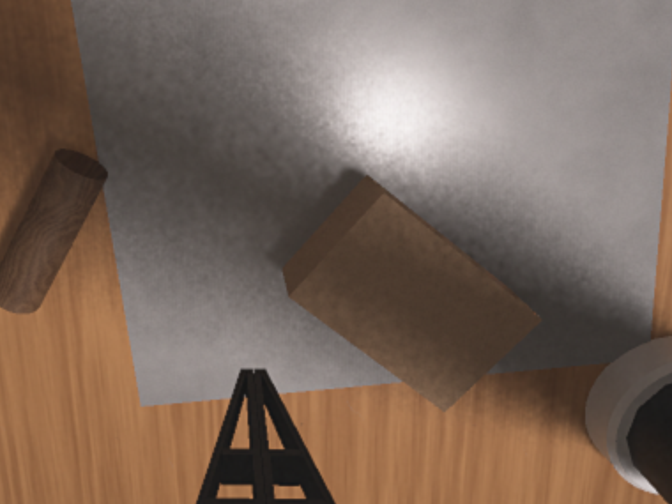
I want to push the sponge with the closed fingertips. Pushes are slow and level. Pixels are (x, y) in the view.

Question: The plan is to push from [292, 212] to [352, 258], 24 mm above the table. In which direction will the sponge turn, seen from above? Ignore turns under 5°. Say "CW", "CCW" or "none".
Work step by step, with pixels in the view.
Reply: In the view, it goes mostly right.
The center of mass is at [405, 293]. Projected to the push's height, it's at [411, 302].
The push's line passes through the center of mass.
Pushing right, through the center of mass, slides it with almost no turn.
Answer: none
